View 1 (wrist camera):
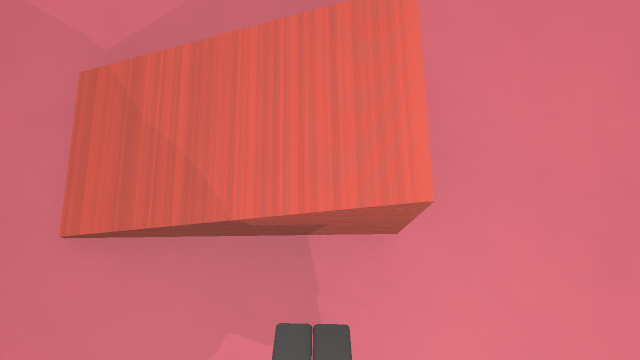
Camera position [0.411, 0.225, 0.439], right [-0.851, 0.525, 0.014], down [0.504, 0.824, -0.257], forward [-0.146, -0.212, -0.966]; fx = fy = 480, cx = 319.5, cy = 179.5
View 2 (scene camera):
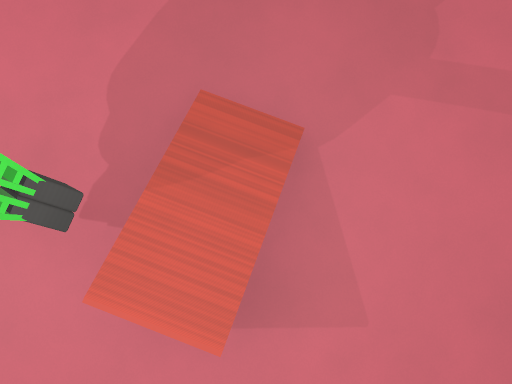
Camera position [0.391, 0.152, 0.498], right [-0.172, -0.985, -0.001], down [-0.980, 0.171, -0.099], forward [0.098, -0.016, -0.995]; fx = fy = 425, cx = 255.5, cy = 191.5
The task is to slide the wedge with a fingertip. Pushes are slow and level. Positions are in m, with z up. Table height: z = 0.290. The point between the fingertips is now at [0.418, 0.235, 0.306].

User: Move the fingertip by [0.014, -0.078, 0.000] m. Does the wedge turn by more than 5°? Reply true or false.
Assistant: true
